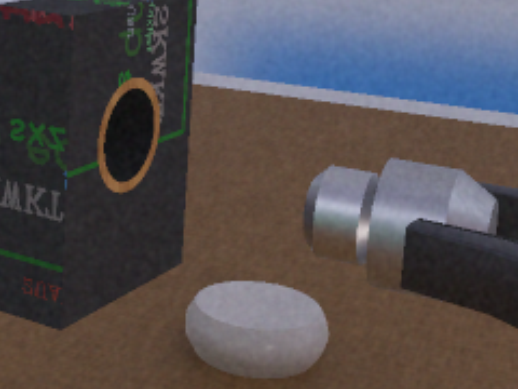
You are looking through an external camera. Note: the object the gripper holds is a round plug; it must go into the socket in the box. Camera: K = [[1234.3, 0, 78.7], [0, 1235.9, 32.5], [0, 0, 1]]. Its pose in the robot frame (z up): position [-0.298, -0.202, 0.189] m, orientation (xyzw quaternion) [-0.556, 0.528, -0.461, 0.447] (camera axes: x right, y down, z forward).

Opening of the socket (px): (129, 135)
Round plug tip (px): (311, 208)
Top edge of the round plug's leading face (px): (317, 176)
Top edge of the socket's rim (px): (139, 88)
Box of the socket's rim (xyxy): [103, 88, 154, 182]
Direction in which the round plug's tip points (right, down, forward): [-0.90, -0.13, 0.42]
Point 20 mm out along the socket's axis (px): (220, 154)
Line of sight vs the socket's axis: 60°
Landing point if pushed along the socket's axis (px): (182, 179)

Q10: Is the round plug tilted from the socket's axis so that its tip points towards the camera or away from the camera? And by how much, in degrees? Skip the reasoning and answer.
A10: 8° towards

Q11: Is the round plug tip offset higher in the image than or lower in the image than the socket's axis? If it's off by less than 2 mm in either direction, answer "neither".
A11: Lower

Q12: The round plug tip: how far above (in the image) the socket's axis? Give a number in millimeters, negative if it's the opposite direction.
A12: -6.5

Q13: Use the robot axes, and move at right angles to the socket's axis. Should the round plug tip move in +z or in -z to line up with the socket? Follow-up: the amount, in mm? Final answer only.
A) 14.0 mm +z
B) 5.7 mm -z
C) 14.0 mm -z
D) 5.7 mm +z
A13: A

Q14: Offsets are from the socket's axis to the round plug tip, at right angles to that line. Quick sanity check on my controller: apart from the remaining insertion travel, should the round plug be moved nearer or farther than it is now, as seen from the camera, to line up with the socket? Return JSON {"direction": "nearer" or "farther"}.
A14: {"direction": "nearer"}

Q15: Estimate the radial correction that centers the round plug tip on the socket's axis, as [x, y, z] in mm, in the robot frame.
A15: [-18.7, 12.3, 14.0]

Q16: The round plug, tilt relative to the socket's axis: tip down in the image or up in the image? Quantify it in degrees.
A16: 2° down
